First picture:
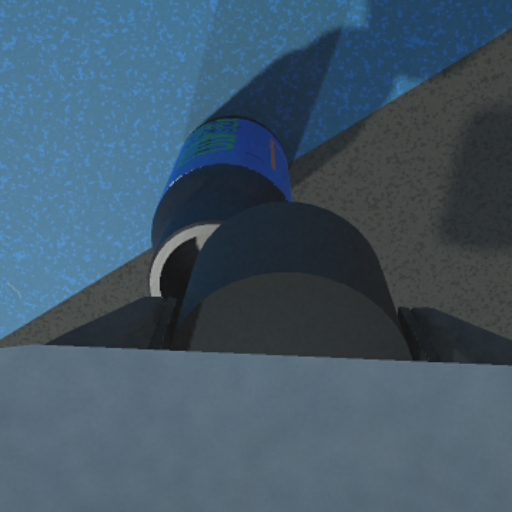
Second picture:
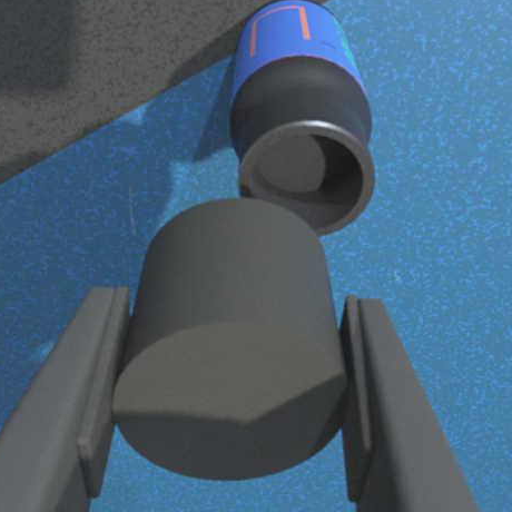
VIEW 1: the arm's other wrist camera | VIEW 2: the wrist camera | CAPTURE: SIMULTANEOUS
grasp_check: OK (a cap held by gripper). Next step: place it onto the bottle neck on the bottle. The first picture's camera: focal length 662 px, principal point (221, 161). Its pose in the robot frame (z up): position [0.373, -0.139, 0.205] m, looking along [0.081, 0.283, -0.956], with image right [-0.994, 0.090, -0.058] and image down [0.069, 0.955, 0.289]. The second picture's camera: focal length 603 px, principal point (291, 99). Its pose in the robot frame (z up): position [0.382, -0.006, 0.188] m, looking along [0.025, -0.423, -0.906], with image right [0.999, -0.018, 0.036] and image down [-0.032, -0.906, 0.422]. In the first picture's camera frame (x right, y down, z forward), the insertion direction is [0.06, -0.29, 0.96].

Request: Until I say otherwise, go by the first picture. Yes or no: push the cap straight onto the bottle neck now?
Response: No. Move the cap 13.4 mm left and 8.9 mm farther from the camera. Then push it straight on.
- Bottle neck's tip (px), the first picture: (216, 286)
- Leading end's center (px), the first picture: (286, 291)
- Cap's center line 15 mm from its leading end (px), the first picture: (287, 335)
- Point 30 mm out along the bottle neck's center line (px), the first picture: (204, 372)
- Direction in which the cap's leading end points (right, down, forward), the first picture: [0.09, -0.27, 0.96]
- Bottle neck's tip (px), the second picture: (306, 184)
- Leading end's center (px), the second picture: (236, 271)
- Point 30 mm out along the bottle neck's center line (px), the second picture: (317, 284)
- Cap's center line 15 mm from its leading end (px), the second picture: (234, 335)
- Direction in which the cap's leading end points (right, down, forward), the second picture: [-0.06, -0.44, 0.89]
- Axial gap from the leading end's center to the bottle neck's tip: 17.7 mm
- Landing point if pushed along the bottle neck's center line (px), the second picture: (240, 215)
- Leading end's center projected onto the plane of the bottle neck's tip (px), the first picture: (283, 250)
